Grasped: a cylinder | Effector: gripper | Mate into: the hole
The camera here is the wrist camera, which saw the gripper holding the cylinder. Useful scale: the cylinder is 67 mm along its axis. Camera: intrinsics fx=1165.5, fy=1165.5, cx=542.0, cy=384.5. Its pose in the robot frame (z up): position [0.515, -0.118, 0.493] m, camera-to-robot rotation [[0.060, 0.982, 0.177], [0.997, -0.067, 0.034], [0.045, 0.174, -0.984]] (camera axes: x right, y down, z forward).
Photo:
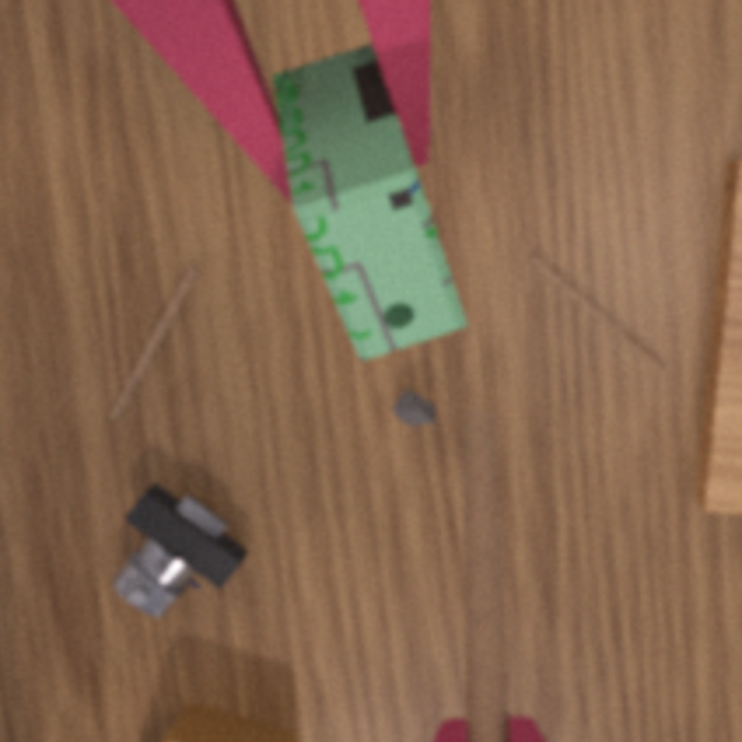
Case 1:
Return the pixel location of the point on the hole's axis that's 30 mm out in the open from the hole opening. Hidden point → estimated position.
(435, 461)
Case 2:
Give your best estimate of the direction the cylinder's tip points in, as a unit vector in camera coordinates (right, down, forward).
[-0.06, -0.59, 0.81]
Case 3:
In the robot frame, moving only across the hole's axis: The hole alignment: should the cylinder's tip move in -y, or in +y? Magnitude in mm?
7.2 mm -y
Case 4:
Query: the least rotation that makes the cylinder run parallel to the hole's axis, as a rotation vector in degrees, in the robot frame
[-9, 6, 5]
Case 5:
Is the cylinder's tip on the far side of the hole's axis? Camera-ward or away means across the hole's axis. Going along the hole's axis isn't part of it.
Yes
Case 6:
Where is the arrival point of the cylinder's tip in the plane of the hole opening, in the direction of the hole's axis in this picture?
(452, 334)
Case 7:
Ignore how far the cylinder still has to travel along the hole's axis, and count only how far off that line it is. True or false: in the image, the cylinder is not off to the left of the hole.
True
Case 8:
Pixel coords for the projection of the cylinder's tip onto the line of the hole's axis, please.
(421, 404)
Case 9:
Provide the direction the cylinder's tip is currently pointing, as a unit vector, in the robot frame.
[-0.44, 0.01, -0.90]
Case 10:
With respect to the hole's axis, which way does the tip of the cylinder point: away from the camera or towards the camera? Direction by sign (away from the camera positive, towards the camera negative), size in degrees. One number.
7
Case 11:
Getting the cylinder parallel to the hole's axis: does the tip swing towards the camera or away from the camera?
Towards
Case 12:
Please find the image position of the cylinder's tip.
(478, 422)
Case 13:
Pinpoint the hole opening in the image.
(398, 315)
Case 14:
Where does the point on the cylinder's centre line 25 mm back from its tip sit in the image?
(482, 553)
